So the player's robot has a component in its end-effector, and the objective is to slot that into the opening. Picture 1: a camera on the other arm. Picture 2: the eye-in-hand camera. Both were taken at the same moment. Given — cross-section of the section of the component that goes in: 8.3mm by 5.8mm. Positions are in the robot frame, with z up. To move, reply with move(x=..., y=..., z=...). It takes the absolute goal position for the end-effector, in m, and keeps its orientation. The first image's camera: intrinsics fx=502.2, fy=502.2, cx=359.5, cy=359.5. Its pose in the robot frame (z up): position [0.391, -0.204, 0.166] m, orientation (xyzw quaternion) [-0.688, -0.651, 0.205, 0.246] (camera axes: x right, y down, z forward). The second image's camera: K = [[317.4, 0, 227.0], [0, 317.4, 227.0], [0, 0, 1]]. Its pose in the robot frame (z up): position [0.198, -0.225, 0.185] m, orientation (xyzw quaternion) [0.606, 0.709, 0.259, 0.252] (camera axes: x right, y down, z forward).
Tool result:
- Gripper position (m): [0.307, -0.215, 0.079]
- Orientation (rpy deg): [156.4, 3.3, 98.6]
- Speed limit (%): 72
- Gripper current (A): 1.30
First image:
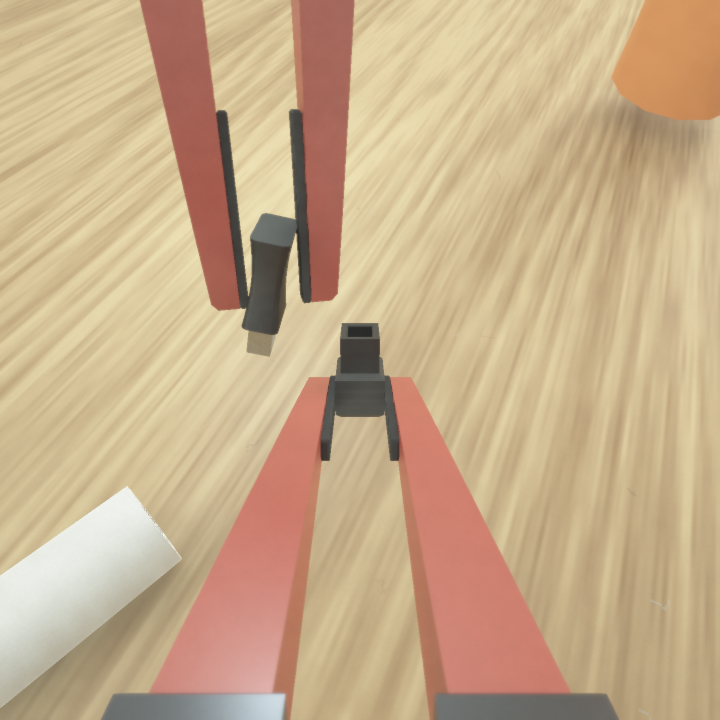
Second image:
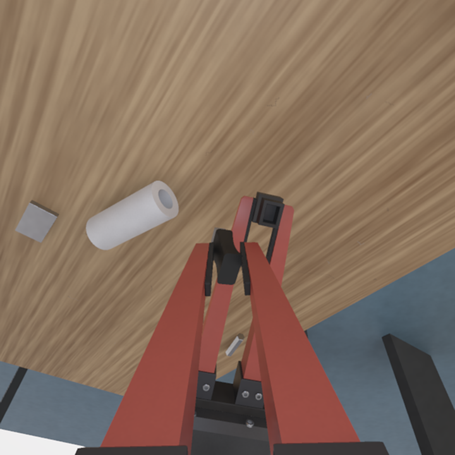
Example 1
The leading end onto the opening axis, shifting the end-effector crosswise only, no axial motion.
move(x=0.295, y=-0.189, z=0.072)
